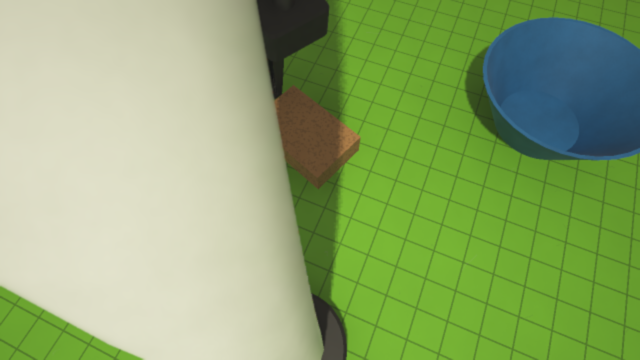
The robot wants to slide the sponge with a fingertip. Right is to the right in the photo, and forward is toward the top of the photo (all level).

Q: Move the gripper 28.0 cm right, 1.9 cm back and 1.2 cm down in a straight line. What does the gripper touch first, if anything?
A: The sponge
